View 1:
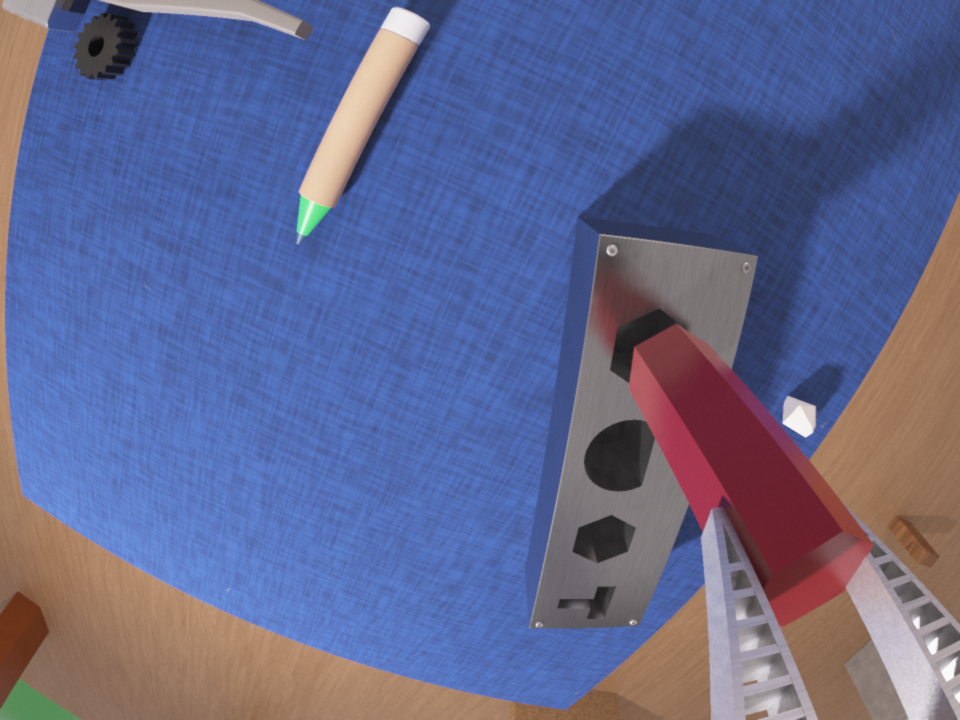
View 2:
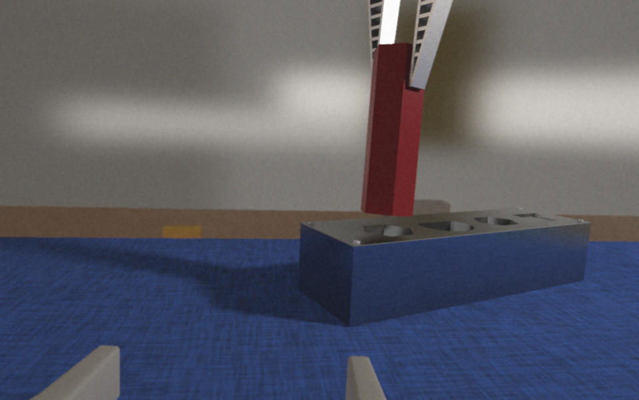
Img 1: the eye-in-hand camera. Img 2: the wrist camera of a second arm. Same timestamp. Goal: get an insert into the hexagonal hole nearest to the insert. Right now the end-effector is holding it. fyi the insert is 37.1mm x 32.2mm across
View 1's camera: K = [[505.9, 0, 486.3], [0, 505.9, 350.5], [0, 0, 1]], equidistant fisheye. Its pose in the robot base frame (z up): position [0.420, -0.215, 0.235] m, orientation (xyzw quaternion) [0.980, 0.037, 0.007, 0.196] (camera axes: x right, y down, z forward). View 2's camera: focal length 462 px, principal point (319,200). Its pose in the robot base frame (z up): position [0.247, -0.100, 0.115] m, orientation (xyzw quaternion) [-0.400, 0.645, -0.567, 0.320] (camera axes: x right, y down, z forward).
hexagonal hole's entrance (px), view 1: (651,351)
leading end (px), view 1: (669,366)
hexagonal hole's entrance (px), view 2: (387,230)
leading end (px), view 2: (386,213)
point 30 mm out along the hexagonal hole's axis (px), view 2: (390,185)
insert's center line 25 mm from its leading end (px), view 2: (389,176)
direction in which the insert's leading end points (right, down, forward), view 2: [-0.08, 0.99, 0.07]
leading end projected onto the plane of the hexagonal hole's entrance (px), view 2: (385,228)
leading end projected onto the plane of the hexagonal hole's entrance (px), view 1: (661,355)
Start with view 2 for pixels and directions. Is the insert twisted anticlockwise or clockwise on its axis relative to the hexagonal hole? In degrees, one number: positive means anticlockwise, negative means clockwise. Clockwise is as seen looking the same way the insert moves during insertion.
5
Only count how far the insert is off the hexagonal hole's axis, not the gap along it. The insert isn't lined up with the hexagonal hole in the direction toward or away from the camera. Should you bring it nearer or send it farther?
Nearer
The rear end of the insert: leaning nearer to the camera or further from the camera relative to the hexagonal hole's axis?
further
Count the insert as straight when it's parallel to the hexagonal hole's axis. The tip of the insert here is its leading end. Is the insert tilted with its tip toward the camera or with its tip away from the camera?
It's tilted 5° with its tip toward the camera.
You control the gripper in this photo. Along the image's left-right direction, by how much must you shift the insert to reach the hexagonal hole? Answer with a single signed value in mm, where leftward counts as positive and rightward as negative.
-2 mm
